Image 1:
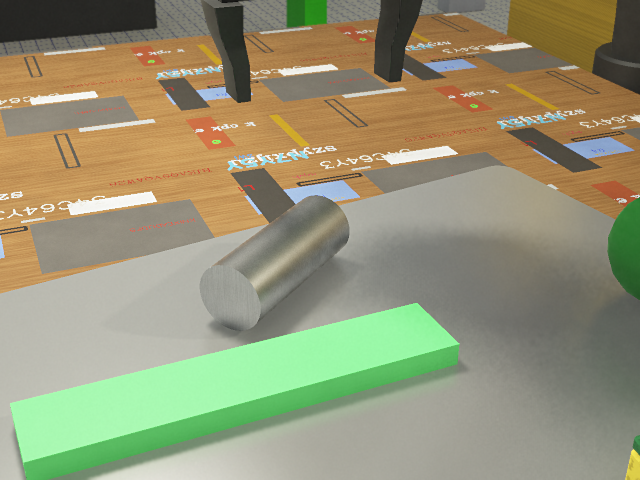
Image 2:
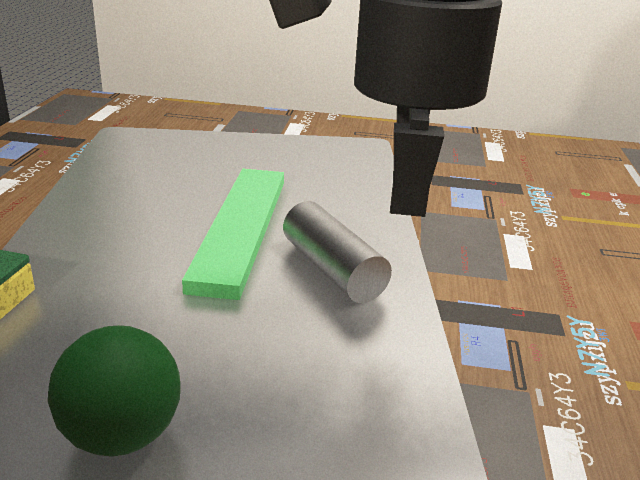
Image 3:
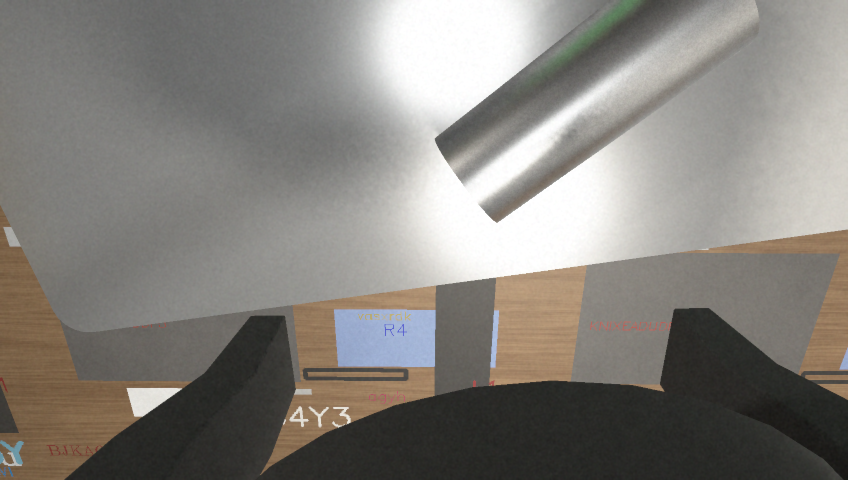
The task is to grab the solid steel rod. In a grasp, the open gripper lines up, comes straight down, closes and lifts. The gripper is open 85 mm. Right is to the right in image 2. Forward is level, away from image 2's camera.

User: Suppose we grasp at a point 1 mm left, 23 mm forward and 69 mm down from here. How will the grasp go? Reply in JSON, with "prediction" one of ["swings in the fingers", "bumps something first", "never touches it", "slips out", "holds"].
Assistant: {"prediction": "slips out"}
